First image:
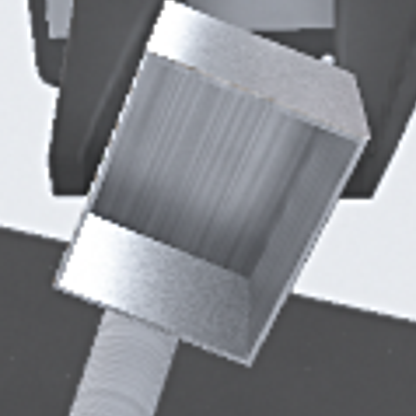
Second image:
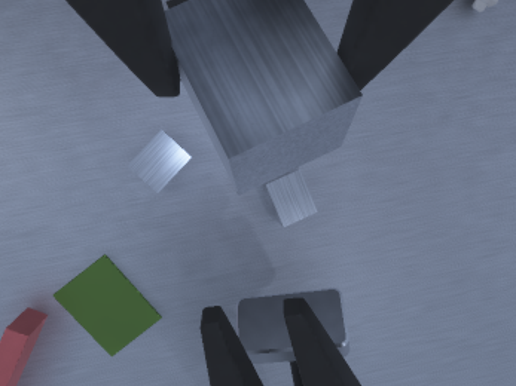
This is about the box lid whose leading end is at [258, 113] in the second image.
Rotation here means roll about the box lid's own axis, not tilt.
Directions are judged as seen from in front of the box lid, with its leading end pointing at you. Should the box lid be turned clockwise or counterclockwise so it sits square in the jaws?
counterclockwise
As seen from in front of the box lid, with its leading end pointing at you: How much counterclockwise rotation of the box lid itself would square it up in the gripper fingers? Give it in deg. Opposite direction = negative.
26
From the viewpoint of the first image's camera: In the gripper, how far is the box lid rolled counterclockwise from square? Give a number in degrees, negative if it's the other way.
-26
